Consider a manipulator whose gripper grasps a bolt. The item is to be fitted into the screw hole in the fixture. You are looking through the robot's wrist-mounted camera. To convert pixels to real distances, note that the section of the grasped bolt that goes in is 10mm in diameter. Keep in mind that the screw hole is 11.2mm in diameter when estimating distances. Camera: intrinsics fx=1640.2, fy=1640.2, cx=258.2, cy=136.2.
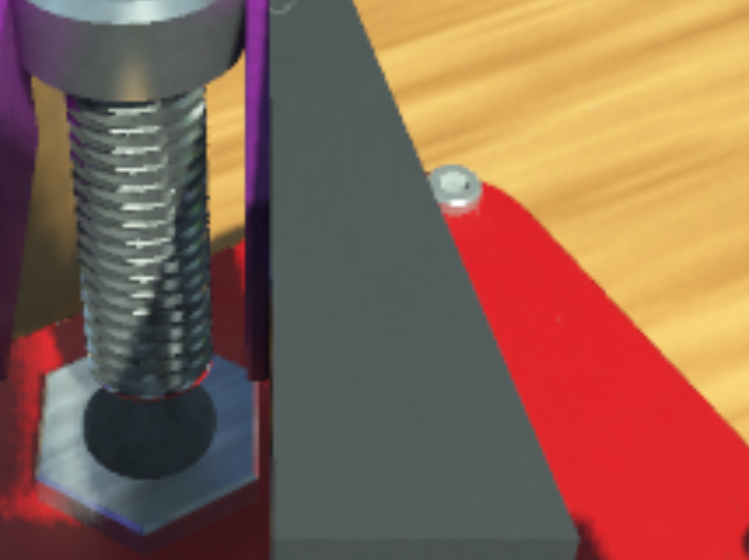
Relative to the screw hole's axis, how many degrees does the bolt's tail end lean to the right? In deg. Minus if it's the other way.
1
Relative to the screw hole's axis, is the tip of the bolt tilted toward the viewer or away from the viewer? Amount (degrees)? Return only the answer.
Toward, 10°
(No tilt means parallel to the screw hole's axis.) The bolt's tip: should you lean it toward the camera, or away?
away
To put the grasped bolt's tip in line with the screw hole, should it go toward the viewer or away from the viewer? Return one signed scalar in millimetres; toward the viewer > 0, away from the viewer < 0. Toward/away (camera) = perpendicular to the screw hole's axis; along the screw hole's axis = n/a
-1
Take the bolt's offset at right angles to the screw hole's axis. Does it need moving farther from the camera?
Yes.
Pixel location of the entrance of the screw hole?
(149, 421)
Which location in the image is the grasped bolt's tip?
(150, 359)
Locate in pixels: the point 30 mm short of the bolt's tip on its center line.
(132, 29)
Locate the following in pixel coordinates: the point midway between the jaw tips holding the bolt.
(137, 48)
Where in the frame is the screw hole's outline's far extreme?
(145, 367)
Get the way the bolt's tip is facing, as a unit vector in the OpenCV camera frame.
[0.00, 0.82, 0.58]
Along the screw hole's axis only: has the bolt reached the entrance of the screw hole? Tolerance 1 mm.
No
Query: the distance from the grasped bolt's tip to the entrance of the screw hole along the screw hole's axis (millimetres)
10 mm
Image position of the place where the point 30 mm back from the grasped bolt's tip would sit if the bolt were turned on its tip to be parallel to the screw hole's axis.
(128, 76)
